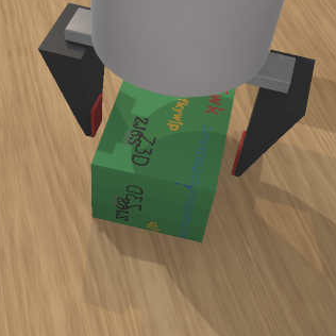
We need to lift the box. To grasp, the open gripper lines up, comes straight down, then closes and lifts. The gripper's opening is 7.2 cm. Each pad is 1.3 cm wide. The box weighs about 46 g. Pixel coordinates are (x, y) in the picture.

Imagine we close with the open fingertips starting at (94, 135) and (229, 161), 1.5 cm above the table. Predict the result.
It's held firmly, and lifts cleanly.
